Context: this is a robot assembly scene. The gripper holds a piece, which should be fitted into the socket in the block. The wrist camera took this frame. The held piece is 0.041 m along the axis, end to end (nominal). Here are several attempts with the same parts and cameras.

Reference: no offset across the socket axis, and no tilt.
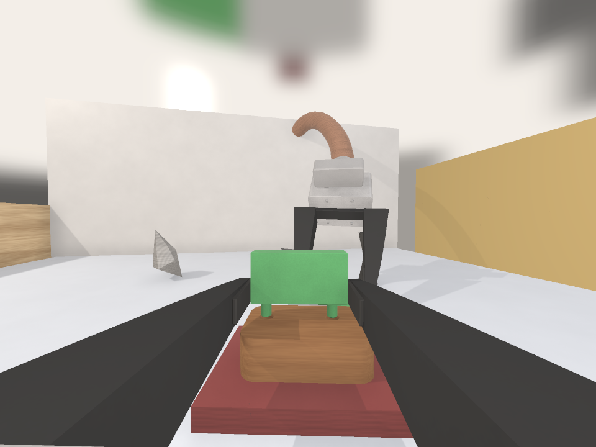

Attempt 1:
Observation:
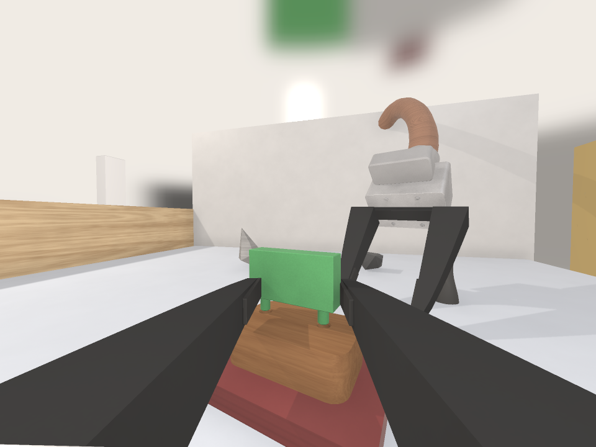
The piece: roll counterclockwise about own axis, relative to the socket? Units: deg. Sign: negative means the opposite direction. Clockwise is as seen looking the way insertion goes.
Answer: 0
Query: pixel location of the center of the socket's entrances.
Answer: [292, 317]

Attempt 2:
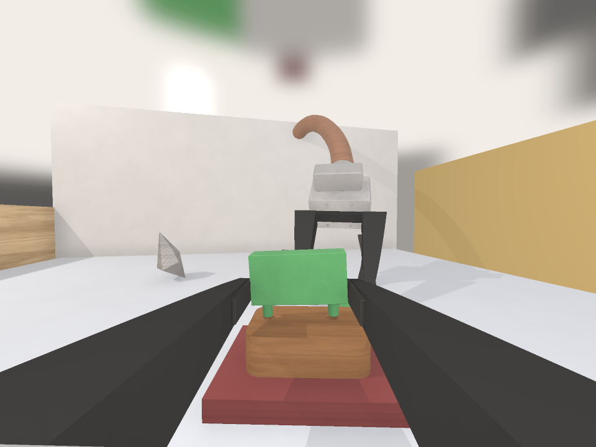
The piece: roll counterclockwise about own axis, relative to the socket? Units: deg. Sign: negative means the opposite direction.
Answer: -3
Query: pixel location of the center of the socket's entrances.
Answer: [300, 316]

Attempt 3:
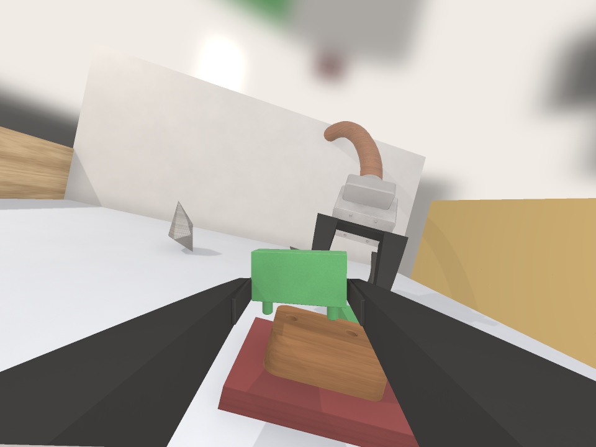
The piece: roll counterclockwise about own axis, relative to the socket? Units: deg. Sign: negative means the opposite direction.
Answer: -10
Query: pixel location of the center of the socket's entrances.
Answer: [321, 325]

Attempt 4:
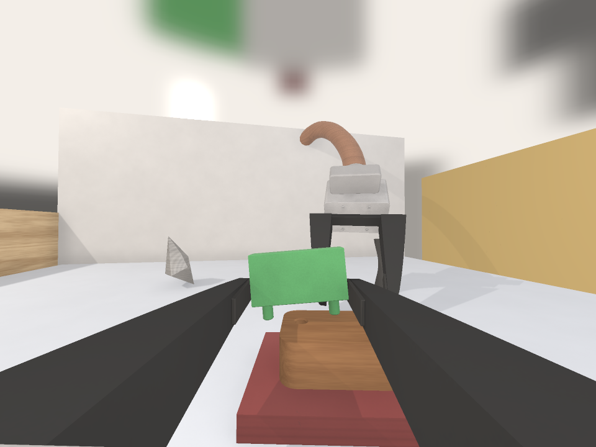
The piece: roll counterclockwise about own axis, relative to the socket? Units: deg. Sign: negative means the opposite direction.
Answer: 0
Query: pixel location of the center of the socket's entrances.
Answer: [334, 321]

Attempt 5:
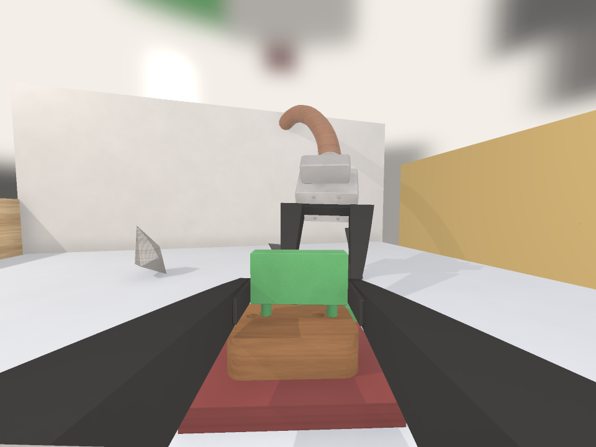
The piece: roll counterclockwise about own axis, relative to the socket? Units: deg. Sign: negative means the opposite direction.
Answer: -3
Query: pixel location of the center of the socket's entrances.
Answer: [285, 314]

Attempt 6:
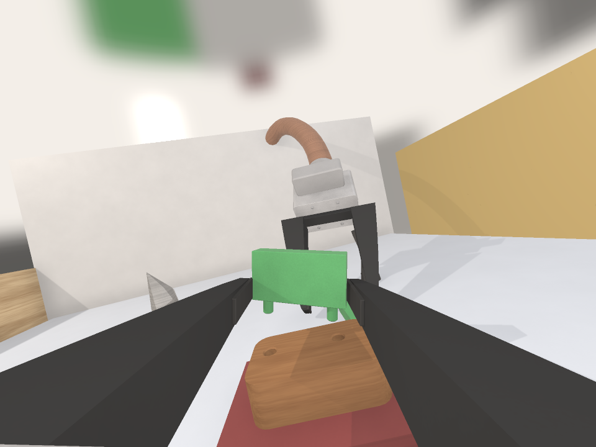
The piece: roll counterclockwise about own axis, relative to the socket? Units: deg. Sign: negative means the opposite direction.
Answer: -15
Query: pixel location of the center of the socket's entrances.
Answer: [303, 344]

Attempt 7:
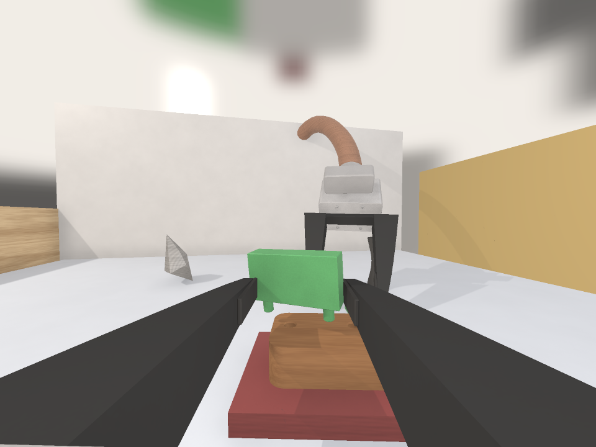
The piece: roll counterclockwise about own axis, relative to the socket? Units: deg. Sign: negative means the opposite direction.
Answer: -22
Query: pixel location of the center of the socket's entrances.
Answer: [321, 324]
